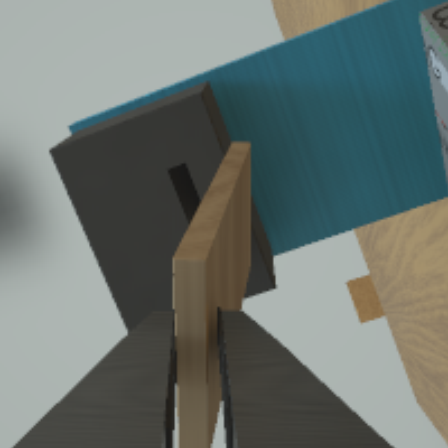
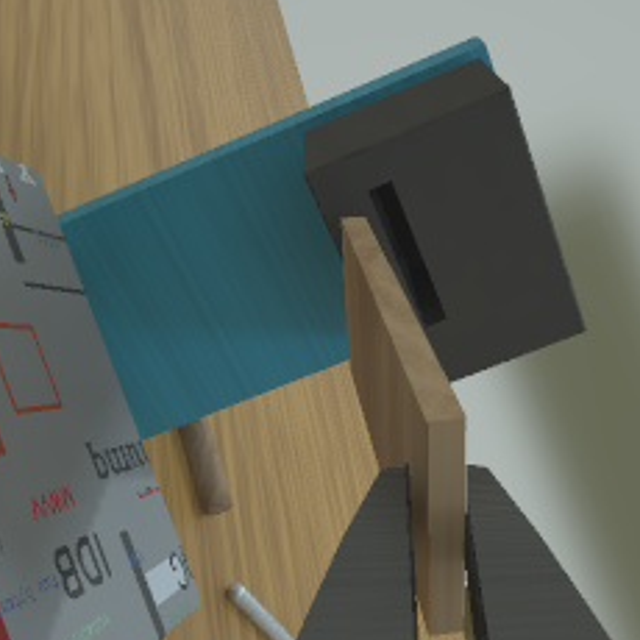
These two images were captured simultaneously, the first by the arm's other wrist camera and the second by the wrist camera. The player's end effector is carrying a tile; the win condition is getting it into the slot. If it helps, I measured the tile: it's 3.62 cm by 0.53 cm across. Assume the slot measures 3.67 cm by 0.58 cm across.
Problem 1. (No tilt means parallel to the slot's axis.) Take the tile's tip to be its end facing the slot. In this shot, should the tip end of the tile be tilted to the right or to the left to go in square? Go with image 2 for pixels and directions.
It should be tilted to the right.
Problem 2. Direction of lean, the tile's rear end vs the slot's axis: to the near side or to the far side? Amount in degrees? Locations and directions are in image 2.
near side, 1 degree
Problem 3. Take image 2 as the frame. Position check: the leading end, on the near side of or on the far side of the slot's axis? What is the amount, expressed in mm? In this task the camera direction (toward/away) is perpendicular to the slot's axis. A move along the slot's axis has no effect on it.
far side, 4.5 mm
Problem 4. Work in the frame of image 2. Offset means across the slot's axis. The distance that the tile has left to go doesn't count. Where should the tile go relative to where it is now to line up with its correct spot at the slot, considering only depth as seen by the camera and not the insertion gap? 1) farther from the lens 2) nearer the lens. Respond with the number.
2
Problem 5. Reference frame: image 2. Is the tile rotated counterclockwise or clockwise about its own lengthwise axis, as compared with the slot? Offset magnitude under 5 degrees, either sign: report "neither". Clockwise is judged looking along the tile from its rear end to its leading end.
clockwise
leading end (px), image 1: (241, 204)
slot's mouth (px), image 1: (198, 223)
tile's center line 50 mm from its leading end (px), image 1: (221, 267)
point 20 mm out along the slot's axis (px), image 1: (194, 243)
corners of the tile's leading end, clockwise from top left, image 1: (232, 142), (251, 142), (250, 264), (232, 263)
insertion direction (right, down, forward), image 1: [0.07, -0.25, 0.96]
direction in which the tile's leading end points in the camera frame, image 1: [0.15, -0.29, 0.95]
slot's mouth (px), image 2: (409, 257)
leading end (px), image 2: (356, 293)
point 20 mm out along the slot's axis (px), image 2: (418, 291)
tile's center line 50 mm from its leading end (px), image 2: (393, 392)
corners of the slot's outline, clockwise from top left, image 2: (367, 190), (391, 180), (447, 318), (424, 327)
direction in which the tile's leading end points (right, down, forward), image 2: [-0.16, -0.44, 0.89]
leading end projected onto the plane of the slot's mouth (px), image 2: (355, 287)
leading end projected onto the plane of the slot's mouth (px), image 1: (241, 201)
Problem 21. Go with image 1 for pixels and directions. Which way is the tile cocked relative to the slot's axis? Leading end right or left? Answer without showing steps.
right
